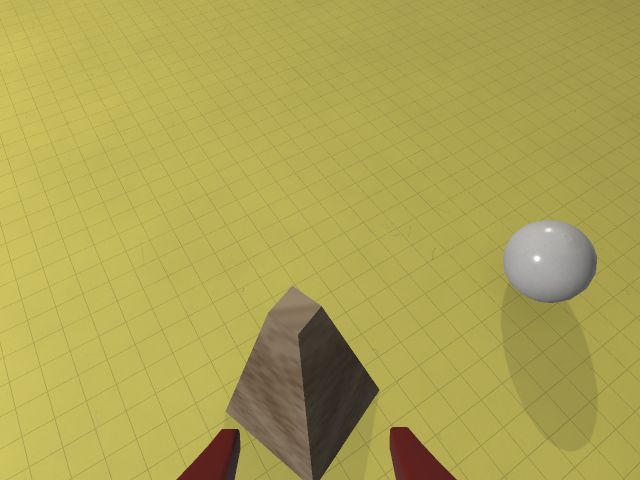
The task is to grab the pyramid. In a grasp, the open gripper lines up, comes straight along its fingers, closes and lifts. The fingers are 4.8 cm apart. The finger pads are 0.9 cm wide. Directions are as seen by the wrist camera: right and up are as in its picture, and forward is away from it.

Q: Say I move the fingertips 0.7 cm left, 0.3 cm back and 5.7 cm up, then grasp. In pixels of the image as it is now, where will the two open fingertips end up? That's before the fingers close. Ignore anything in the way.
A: (215, 260) and (368, 259)

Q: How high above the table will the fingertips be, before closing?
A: 6.4 cm

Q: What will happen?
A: It's held firmly, and lifts cleanly.
